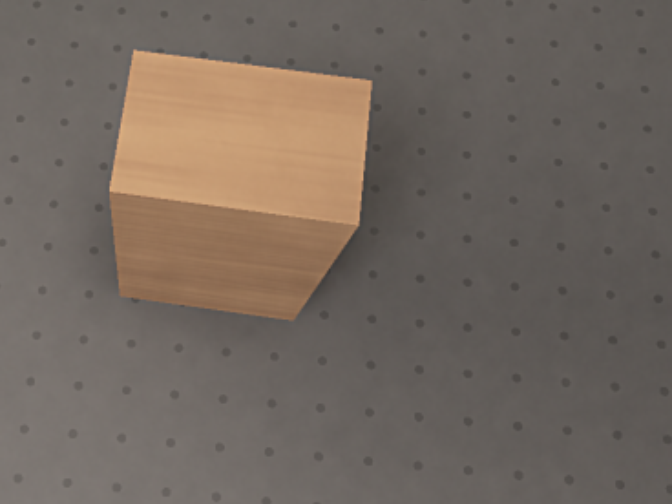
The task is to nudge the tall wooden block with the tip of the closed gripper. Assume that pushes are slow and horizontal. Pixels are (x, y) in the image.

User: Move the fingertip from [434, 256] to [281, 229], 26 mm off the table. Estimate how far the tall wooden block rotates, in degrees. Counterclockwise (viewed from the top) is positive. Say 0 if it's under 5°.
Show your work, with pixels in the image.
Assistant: In the image, it goes mostly left.
The center of mass is at [225, 205]. Projected to the push's height, it's at [222, 218].
The push's line passes through the center of mass.
Pushing left, through the center of mass, slides it with almost no turn.
Answer: 0
